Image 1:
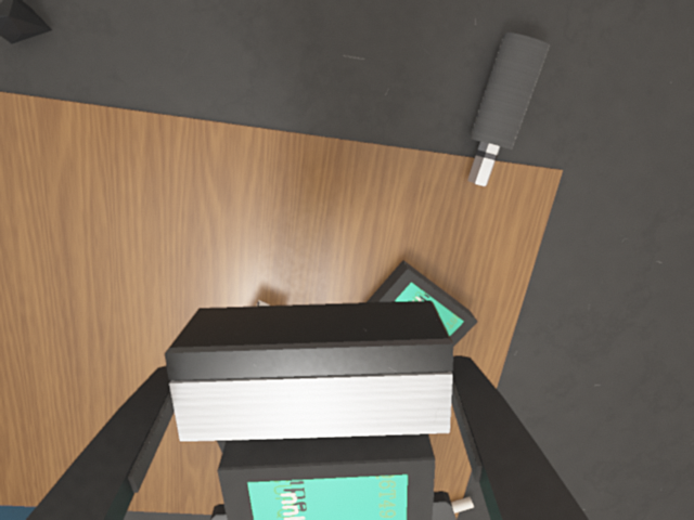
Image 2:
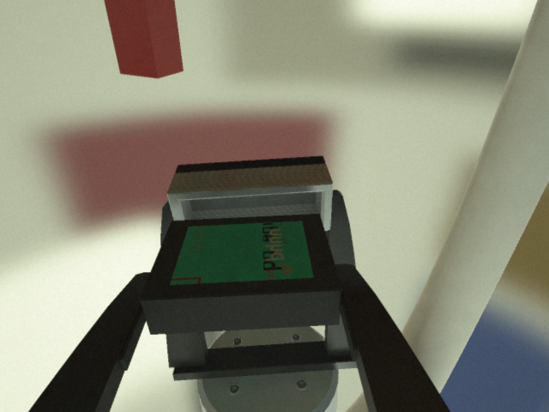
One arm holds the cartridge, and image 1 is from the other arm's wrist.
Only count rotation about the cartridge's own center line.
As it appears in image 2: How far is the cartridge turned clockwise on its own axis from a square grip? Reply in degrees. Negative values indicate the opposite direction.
0
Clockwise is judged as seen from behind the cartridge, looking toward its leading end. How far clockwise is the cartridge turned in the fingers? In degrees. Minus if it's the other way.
0
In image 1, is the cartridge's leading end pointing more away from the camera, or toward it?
toward
